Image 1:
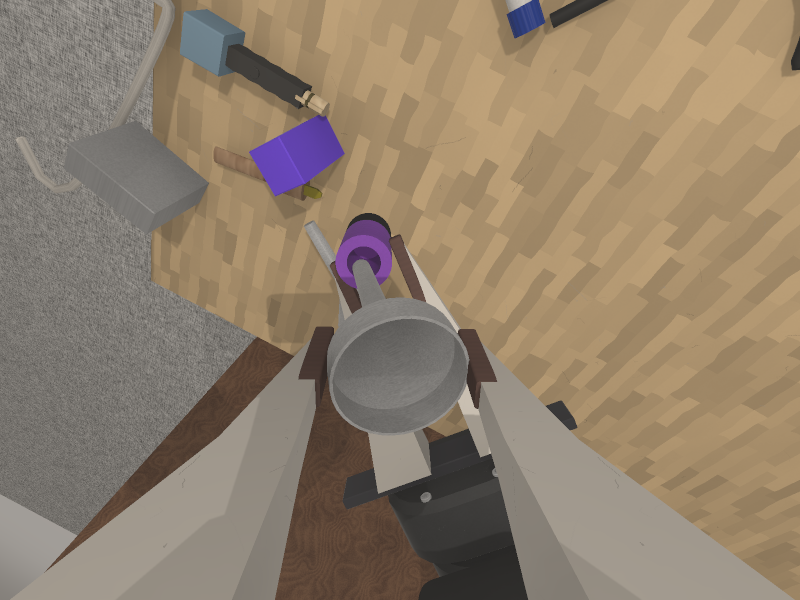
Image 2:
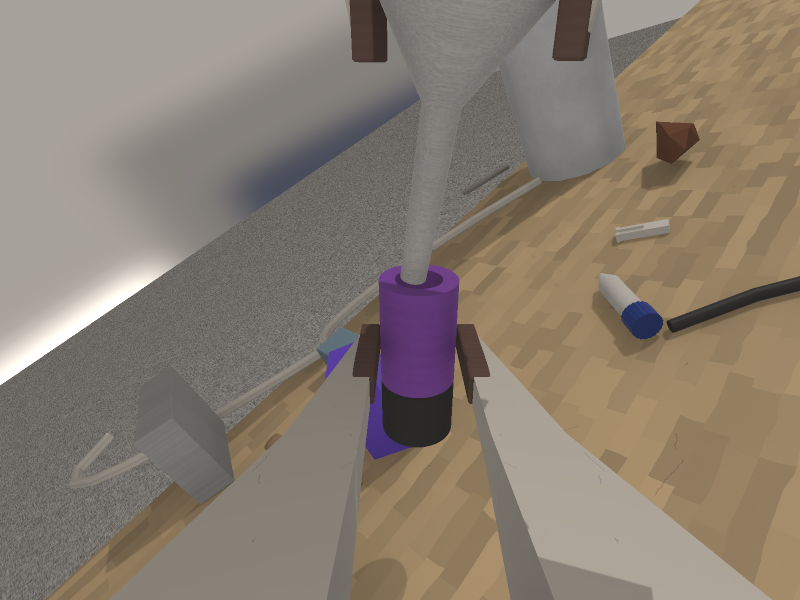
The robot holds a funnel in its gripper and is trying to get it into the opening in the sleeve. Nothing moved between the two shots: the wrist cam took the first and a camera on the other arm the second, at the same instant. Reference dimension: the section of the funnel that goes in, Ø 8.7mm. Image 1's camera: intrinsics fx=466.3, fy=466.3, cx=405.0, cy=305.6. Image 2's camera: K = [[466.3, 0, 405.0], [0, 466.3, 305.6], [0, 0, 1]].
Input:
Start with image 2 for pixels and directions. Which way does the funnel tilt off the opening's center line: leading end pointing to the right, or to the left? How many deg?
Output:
8° left
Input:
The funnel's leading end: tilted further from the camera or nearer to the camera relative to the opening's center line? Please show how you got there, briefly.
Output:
If it were straight, the funnel would be seen about 67° from end-on
It's seen about 58° from end-on
Its back end leans 67 - 58 = 9° nearer to the camera, so its leading end points further from the camera
Answer: Further
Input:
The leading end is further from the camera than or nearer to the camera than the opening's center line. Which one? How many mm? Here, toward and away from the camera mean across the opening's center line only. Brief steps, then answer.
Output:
Image 2: leading end at (413, 277), opening at (418, 278)
Image 1: leading end at (361, 267), opening at (363, 262)
Let g be the gap along the axis, d the offset away from image 2's camera, and s the offset to the right in image 2
s ≈ -1.6 mm
In image 2 it looks 0.3 mm out along the axis: 0.92 g + 0.4 d = 0.3
In image 1 it looks 2.0 mm out along the axis: 0.27 g - 0.81 d - 0.52 s = 2.0
Solving: g = 0.8 mm, d = -1.2 mm
Answer: 1.2 mm nearer
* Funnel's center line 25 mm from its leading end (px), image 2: (427, 189)
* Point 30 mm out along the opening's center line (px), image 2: (420, 165)
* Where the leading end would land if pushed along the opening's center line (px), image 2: (413, 280)
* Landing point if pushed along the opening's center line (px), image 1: (361, 267)
